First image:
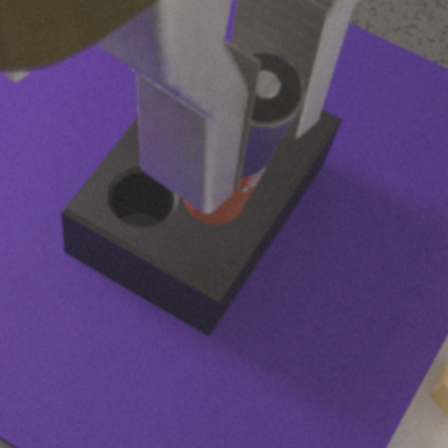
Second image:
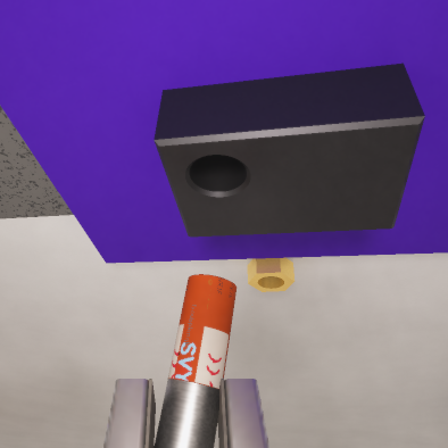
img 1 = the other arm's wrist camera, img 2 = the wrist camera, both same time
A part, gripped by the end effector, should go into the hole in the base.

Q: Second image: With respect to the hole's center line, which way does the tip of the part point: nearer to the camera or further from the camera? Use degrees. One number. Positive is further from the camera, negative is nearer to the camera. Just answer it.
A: -10

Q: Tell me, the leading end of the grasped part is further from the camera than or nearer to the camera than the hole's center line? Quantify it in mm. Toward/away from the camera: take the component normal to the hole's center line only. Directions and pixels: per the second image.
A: 20.8 mm further

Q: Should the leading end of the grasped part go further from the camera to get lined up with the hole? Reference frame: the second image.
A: No

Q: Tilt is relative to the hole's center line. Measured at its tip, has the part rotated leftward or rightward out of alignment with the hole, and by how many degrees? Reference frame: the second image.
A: Rightward, 7°

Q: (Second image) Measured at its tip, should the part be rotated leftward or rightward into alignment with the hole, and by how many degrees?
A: Leftward, 7°
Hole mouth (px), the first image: (142, 196)
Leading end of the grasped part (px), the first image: (214, 195)
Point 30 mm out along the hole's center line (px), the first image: (149, 123)
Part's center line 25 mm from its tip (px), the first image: (235, 149)
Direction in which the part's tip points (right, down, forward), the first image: [-0.04, 0.19, 0.98]
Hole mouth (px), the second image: (217, 177)
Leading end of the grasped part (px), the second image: (212, 282)
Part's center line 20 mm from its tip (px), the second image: (200, 354)
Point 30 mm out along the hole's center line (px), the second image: (213, 271)
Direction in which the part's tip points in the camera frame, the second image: [0.20, -0.85, 0.49]
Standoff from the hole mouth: 22.4 mm
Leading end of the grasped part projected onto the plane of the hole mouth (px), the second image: (215, 218)
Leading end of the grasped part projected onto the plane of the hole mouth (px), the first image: (203, 244)

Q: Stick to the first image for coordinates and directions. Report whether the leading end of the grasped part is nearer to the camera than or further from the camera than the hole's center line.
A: Nearer
